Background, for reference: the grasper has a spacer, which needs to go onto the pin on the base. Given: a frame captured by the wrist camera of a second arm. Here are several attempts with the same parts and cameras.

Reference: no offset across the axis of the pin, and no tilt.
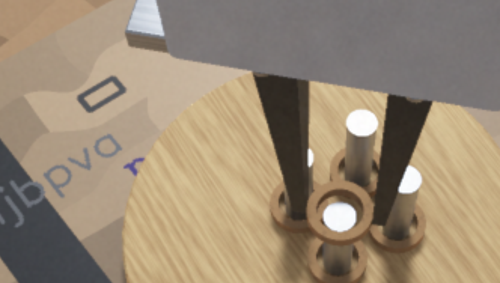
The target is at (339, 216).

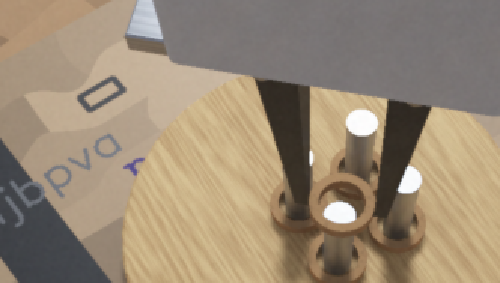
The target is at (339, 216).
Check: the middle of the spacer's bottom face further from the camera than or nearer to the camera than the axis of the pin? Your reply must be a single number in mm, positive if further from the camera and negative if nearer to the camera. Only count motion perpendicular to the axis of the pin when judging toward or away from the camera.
2.8

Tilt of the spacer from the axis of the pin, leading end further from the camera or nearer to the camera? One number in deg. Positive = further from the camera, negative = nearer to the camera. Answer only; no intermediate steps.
-0.5

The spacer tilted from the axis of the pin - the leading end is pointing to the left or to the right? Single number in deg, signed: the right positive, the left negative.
-0.2

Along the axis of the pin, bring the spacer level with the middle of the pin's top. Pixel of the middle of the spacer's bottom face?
(341, 209)

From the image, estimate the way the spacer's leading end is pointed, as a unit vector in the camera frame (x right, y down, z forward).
[-0.07, 0.45, 0.89]

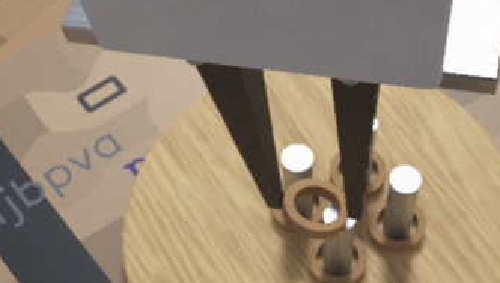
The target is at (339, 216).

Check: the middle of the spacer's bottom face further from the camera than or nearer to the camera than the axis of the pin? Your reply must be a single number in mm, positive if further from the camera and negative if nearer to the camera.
-0.6

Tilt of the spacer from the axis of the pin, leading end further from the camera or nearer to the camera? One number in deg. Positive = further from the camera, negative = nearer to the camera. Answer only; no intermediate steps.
-12.5

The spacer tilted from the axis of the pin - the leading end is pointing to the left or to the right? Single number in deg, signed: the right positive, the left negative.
-11.3

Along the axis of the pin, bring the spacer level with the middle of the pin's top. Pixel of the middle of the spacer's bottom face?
(314, 217)

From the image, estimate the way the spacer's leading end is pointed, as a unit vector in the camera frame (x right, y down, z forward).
[-0.26, 0.61, 0.75]

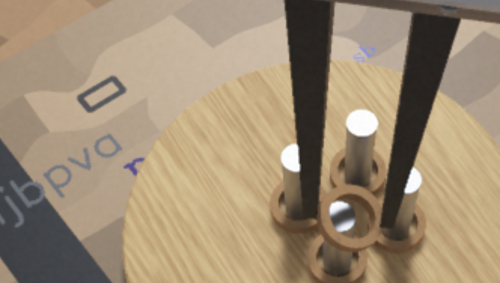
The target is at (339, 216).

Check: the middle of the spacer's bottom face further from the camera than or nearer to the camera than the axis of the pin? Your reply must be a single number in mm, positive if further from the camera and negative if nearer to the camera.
-3.0

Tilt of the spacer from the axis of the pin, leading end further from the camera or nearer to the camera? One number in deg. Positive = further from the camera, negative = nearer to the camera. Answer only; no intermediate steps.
3.9

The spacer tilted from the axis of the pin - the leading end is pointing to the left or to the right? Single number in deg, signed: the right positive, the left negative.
-16.9

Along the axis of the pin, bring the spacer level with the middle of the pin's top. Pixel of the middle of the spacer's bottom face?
(347, 225)

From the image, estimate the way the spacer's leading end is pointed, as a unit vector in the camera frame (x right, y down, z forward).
[-0.35, 0.35, 0.87]

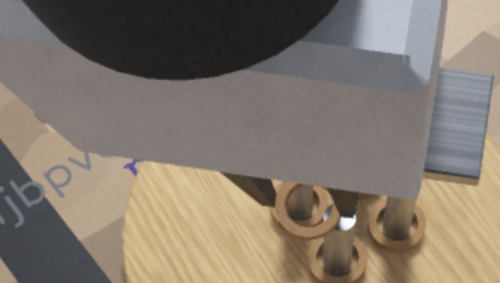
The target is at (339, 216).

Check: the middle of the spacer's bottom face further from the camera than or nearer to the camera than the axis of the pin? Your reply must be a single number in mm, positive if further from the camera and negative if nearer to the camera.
1.7

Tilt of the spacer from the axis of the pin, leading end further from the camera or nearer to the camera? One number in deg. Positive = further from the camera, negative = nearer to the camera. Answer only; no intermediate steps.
12.5

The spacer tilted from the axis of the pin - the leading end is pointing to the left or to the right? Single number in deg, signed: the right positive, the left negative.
5.2

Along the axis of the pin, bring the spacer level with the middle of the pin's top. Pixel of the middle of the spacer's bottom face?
(310, 211)

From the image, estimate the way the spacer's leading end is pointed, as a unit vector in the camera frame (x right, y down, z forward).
[0.02, 0.24, 0.97]

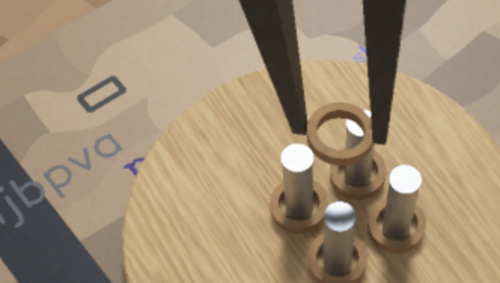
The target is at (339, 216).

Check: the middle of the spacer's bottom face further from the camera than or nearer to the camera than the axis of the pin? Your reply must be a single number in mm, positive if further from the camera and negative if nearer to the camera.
20.9

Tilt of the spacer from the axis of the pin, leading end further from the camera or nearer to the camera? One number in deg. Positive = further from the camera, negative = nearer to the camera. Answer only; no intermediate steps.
-2.2

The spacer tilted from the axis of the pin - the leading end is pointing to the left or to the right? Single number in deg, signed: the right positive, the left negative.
-2.2

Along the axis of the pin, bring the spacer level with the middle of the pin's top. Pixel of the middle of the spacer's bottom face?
(339, 160)

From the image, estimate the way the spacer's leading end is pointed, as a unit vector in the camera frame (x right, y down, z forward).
[-0.11, 0.47, 0.87]

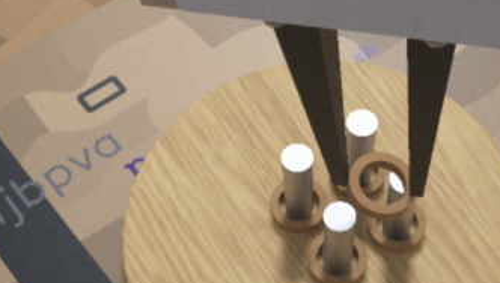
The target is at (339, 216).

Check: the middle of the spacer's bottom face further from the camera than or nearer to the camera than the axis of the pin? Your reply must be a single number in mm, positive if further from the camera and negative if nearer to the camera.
4.2

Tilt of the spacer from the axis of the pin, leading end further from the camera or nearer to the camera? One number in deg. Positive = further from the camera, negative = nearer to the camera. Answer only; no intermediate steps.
0.1

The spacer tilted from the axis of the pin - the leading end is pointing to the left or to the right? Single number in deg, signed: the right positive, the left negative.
-9.7

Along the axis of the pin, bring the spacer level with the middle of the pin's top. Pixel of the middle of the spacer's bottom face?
(376, 208)

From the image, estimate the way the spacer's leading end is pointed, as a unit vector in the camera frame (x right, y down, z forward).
[-0.24, 0.42, 0.88]
